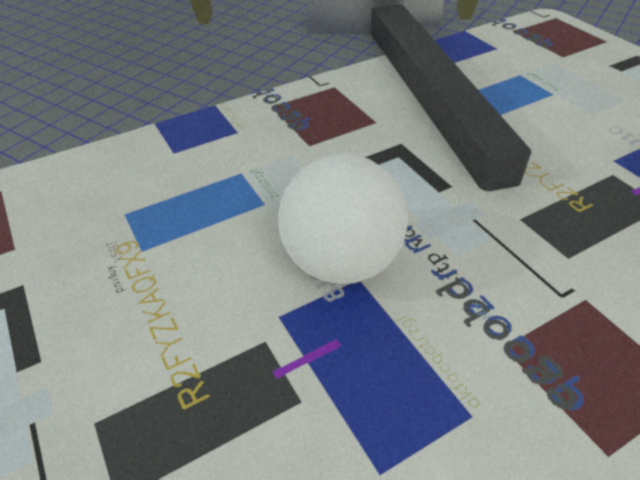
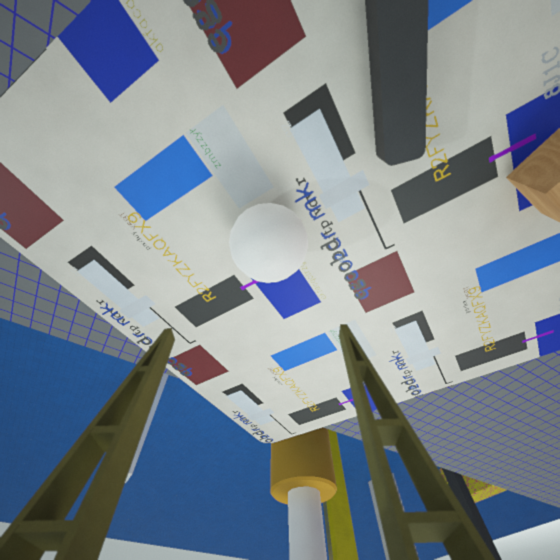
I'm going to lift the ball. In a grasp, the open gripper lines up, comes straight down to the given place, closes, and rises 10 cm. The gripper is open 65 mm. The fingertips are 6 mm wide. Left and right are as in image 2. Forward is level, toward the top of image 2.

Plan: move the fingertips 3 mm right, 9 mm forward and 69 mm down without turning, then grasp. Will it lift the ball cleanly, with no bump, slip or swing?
Yes.
